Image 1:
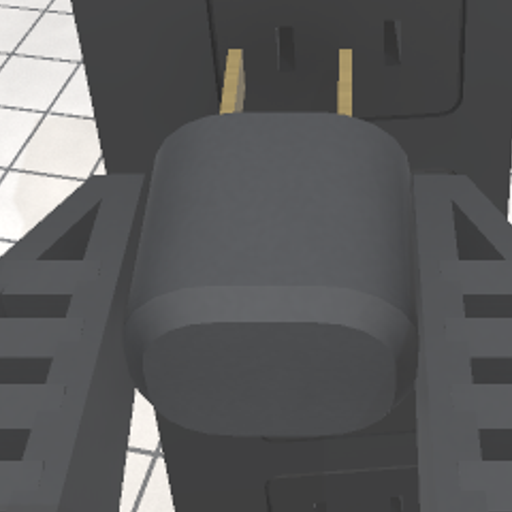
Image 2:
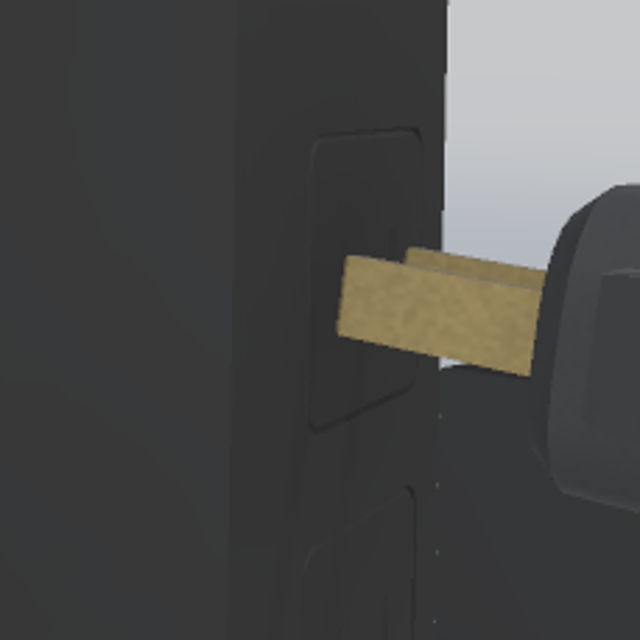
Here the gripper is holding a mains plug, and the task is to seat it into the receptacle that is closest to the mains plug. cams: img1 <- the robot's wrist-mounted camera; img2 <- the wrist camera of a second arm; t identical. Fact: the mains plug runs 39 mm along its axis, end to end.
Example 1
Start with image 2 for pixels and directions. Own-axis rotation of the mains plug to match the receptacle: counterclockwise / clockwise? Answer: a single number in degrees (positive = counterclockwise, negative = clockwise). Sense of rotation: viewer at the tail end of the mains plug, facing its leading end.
1.3
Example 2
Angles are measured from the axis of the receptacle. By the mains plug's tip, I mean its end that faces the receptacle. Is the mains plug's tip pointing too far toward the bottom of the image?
No
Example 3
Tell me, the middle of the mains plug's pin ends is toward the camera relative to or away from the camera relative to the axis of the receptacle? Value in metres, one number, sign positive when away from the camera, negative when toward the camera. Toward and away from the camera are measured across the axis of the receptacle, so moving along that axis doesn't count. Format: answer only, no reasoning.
-0.0056
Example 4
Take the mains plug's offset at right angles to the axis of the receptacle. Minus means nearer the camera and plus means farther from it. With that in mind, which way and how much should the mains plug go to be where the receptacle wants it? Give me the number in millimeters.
+5.6 mm
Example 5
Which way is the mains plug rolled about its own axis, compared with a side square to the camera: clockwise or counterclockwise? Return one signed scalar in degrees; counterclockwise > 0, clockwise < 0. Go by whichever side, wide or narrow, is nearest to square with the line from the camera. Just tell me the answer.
8.0
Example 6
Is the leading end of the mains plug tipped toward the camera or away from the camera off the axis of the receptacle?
Away
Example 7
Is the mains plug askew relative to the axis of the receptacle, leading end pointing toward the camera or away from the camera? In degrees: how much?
Away, 3.2 degrees
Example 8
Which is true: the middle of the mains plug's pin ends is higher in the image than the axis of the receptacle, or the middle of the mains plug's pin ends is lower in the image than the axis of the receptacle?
Lower
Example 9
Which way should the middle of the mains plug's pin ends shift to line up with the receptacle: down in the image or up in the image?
Up
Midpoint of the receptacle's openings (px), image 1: [339, 46]
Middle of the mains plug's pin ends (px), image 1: [291, 66]
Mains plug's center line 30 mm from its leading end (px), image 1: [276, 292]
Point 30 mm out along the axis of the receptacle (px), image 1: [356, 243]
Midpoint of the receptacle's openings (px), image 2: [368, 271]
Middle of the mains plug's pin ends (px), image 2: [373, 288]
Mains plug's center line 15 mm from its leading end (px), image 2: [570, 327]
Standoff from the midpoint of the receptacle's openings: 0.0022 m
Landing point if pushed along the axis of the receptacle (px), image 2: [346, 286]
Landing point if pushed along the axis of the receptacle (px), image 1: [291, 54]
